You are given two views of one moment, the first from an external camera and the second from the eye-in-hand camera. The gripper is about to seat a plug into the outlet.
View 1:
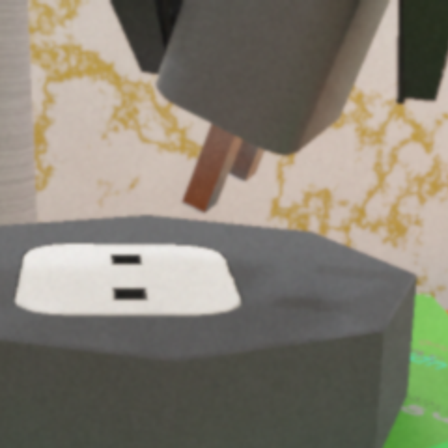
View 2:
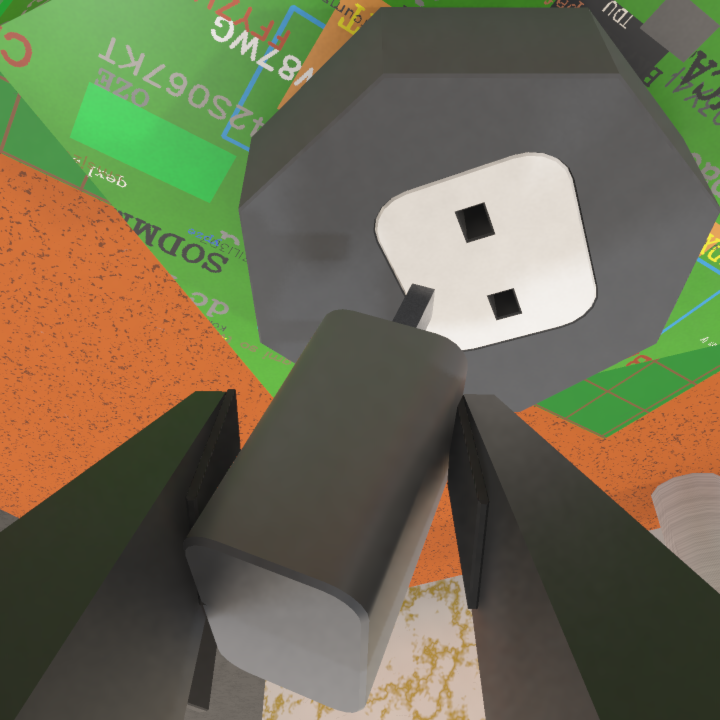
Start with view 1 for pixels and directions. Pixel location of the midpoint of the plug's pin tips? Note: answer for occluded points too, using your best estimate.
(219, 189)

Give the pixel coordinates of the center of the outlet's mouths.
(128, 275)

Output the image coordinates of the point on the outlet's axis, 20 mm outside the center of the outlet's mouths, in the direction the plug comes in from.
(126, 154)

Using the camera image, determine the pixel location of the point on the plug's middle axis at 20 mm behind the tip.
(264, 76)

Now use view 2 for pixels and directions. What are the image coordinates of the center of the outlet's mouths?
(490, 266)

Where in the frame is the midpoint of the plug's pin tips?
(418, 344)

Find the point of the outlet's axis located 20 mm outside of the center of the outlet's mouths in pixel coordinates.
(505, 345)

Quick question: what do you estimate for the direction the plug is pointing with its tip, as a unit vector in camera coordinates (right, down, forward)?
[0.36, -0.67, 0.64]

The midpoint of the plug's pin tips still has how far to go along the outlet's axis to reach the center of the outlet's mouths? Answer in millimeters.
14.8 mm

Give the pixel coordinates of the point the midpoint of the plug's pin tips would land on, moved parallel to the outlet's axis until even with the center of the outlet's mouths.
(414, 287)

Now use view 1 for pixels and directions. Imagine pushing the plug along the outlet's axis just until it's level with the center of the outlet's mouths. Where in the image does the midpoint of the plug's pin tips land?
(218, 276)

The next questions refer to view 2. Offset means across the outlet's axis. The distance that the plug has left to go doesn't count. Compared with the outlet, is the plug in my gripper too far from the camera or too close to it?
It's too far from the camera.

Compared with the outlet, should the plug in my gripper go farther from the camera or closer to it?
It should go closer to the camera.

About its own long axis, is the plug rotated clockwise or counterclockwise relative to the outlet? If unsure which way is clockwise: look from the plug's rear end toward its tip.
Clockwise

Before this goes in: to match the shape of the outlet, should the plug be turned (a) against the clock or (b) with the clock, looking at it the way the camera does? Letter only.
a

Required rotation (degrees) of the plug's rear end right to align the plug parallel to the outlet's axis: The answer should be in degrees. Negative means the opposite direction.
20

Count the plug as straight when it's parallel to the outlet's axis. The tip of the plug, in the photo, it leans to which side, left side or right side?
right

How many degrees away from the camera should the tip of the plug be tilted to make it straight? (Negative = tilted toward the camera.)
-7°

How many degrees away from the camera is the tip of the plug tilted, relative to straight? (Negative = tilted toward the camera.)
7°
